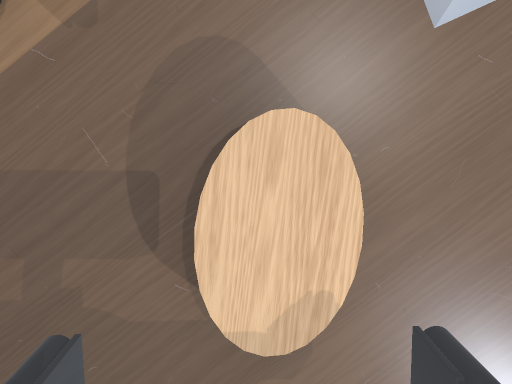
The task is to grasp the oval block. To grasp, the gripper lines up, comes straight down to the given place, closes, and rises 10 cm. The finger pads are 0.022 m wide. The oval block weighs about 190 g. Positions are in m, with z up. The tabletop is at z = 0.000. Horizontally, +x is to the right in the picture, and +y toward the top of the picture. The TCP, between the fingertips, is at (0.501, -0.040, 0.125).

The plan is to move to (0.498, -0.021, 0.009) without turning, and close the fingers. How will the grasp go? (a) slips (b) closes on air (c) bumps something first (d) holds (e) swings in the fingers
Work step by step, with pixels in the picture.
Open fingertips: (148, 227) and (332, 224)
Their height above the table: 0.009 m
Way in: a finger hits the oval block at (346, 256).
Answer: c

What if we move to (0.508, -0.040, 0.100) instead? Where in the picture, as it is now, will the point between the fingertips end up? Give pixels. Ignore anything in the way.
(267, 328)
